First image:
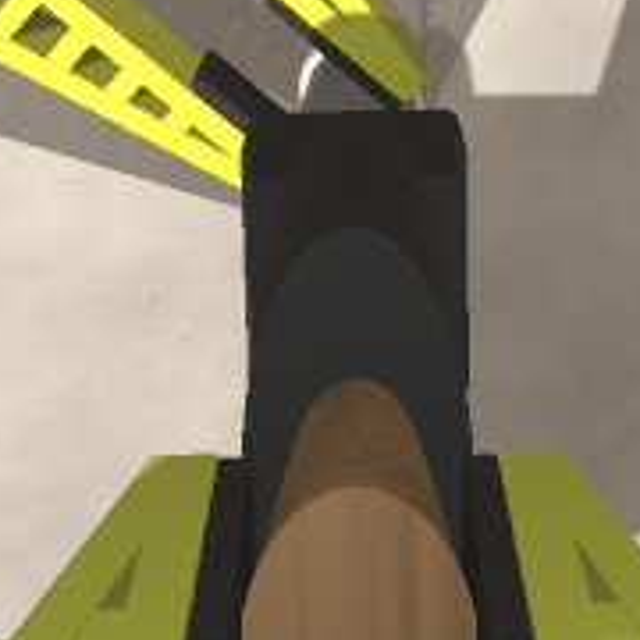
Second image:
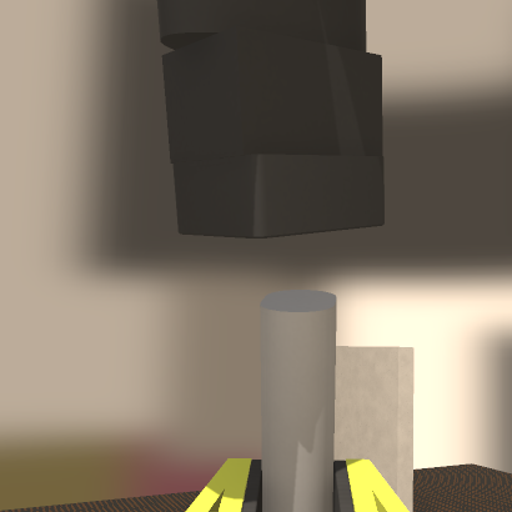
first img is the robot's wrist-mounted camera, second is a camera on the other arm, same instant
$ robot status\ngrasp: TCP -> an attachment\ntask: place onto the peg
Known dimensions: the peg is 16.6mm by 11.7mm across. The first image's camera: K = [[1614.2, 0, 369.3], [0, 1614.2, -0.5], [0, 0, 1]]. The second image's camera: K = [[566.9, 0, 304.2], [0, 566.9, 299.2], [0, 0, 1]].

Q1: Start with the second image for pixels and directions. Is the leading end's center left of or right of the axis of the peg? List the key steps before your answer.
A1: Leading end at (282, 229), peg at (299, 299)
Gap along the axis ≈ 11.2 mm
Pushed straight on, it lands at (283, 299)
Its miss has a component of 16.4 px left
Scale that way ≈ 6.26 px/mm
Offset = 16.4 / 6.26 = 2.6 mm
Answer: left
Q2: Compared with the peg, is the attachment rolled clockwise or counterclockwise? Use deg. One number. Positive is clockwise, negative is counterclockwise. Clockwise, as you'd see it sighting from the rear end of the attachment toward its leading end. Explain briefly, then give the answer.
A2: Across its leading end, its midline runs from (212, 236) to (340, 224)
Matched to the peg, that would run from (268, 236) to (293, 224)
So it's rolled about 41° clockwise
Answer: +41
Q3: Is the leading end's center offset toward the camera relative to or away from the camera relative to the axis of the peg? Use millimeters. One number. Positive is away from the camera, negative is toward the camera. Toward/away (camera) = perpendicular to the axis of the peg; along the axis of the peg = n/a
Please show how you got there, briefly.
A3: The second image: leading end at (282, 229), peg at (299, 299)
The first image: leading end at (355, 236), peg at (343, 218)
Let g be the gap along the axis, d the offset away from the second image's camera, and s the offset to the right in the second image
s ≈ -2.6 mm
In the second image it looks 10.9 mm out along the axis: 0.98 g + 0.22 d = 10.9
In the first image it looks 1.5 mm across the axis (right is positive): 0.85 d - 0.52 s = 1.5
Solving: g = 11.1 mm, d = 0.2 mm
Answer: +0.2
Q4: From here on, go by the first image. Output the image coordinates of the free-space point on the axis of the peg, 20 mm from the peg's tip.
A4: (332, 285)
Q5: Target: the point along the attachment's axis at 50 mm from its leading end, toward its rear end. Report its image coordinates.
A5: (357, 463)
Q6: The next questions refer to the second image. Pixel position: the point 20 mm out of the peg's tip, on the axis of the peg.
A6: (299, 171)
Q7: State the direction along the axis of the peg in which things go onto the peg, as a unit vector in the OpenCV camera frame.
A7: [-0.01, 0.98, 0.22]
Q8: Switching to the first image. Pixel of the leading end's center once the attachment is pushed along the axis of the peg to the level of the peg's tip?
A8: (360, 201)
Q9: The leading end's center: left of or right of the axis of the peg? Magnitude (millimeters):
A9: right, 1.5 mm
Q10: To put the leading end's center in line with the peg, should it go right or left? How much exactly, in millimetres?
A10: left, 1.5 mm
